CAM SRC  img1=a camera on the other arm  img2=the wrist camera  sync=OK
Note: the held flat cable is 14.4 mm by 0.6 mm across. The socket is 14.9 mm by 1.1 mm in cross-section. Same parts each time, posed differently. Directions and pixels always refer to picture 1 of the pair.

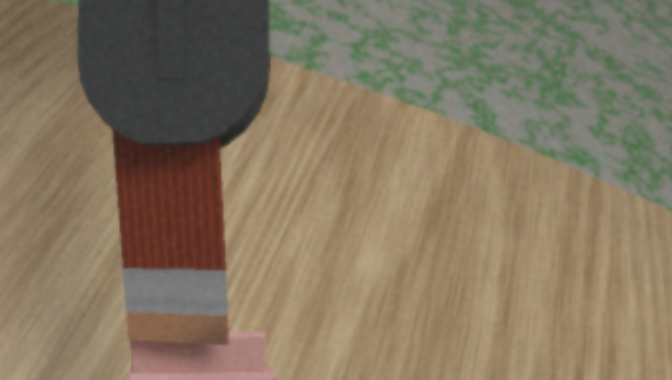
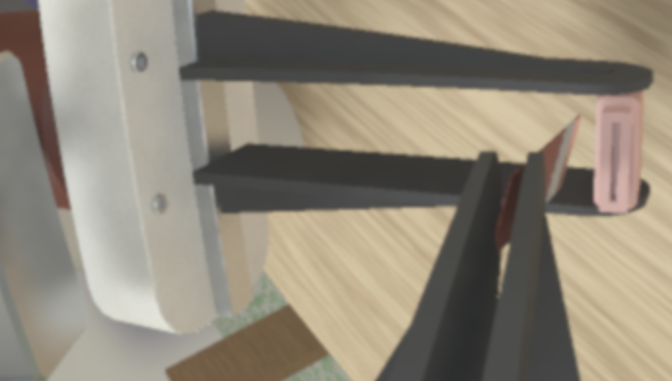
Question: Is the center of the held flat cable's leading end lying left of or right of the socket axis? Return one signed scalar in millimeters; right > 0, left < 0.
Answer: -3
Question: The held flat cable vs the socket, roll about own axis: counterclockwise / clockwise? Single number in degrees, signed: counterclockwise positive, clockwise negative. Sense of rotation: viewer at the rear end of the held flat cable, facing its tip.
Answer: -15
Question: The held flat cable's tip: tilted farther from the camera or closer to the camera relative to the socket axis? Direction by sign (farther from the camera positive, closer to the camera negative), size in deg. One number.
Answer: 8
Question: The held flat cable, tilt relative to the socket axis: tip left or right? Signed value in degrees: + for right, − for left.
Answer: 2
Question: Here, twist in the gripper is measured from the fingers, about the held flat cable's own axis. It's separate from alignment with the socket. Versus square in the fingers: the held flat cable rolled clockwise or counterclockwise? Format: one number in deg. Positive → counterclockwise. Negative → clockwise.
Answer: -15
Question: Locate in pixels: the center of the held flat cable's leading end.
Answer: [178, 341]
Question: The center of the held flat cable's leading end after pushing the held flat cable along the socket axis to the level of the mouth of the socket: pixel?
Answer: [178, 344]
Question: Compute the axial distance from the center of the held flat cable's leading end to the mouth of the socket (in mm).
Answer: 0 mm

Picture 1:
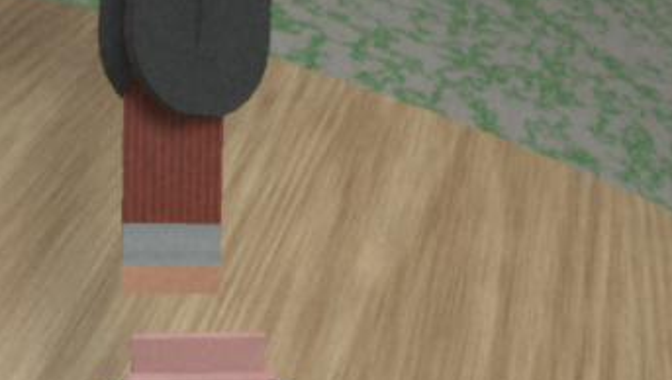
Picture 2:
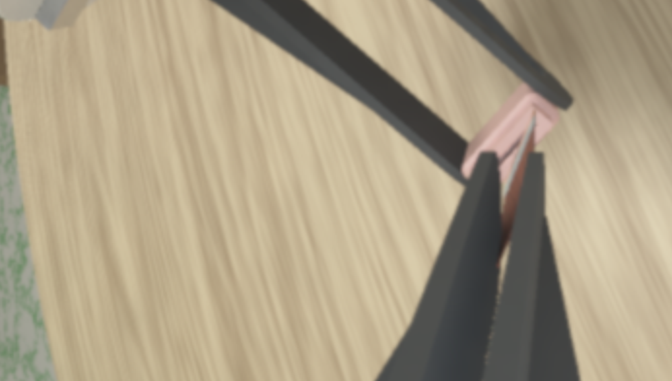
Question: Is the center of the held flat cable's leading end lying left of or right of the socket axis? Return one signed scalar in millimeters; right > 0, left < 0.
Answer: -4
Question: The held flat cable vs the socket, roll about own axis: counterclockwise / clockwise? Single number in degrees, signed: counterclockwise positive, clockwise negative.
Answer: 20
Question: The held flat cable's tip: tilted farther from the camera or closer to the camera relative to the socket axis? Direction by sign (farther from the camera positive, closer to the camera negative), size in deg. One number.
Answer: -1
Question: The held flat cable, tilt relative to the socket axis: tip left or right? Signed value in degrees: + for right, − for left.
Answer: -2
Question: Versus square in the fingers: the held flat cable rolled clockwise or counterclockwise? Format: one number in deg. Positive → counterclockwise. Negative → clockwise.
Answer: -21
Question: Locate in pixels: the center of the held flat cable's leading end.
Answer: [171, 293]
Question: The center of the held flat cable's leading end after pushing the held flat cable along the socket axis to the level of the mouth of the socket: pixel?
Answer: [172, 336]
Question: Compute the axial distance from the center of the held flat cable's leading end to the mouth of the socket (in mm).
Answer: 6 mm

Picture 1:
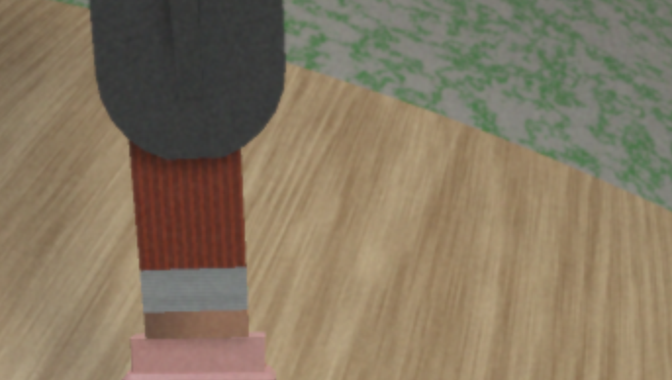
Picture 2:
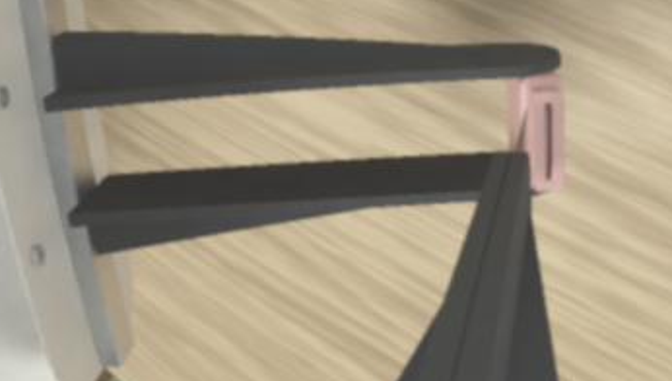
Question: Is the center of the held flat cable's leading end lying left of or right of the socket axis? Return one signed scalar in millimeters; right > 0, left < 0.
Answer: 0
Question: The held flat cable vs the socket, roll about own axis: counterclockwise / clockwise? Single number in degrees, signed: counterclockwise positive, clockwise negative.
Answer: -1
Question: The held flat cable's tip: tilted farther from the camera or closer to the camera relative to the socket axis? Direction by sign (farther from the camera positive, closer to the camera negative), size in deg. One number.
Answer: 14
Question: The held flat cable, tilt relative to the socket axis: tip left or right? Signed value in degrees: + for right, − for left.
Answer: 2
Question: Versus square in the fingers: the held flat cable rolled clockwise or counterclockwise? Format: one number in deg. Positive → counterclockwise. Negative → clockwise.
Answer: 0
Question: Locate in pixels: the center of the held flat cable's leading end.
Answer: [197, 337]
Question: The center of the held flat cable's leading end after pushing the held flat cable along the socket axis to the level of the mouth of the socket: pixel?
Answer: [197, 339]
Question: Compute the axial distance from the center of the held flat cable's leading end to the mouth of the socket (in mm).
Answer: 0 mm

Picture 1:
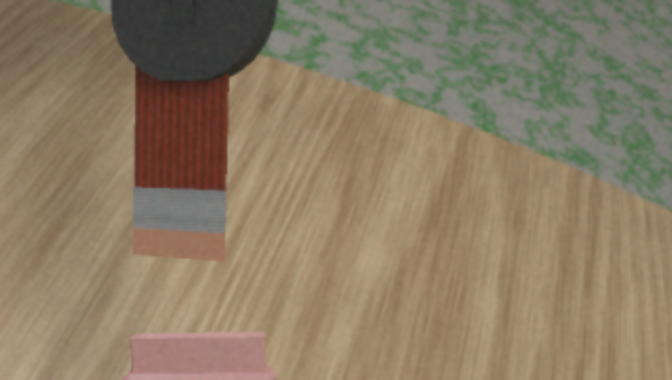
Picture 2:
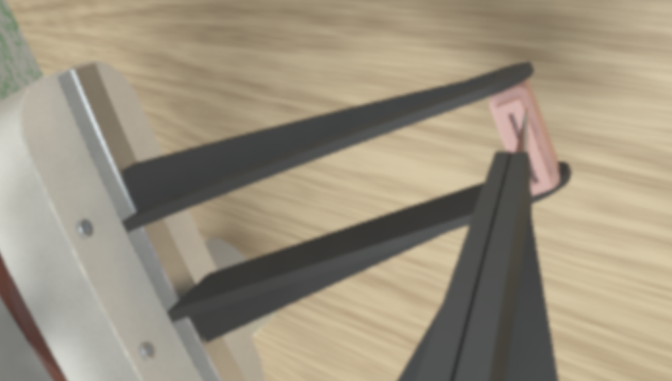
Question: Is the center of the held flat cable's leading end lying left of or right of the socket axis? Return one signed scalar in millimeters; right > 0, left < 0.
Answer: -3
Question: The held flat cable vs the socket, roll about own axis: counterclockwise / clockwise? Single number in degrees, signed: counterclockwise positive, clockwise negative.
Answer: -20
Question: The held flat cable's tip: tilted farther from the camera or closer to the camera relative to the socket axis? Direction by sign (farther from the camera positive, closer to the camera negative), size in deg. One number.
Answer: 4
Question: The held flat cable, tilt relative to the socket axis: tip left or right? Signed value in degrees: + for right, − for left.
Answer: -3
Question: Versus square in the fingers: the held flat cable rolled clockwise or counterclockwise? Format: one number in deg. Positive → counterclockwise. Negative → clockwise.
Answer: 0
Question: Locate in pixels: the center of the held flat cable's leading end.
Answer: [177, 257]
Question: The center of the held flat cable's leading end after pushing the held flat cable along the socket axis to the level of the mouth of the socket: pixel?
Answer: [180, 333]
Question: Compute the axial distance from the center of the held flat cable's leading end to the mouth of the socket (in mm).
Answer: 11 mm

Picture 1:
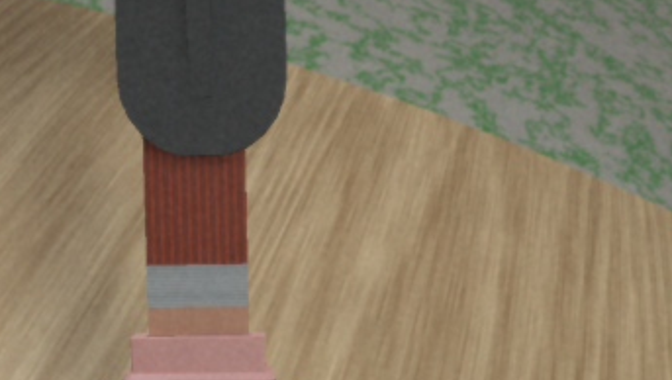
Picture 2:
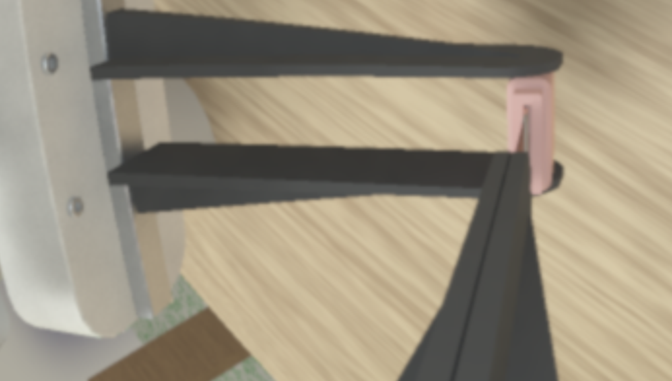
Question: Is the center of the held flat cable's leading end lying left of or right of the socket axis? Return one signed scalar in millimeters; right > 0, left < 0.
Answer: 0
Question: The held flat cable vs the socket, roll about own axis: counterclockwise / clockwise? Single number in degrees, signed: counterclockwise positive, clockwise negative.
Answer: 0
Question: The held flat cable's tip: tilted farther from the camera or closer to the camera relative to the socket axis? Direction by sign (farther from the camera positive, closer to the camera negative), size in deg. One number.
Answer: 0
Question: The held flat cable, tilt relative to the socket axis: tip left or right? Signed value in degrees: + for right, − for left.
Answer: 0
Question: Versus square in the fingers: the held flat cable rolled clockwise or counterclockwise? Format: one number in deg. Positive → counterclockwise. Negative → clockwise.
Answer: 0
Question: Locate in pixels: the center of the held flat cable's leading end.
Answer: [198, 334]
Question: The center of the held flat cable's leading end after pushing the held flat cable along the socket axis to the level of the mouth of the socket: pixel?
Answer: [198, 335]
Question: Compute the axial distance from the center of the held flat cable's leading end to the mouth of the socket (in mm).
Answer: 0 mm
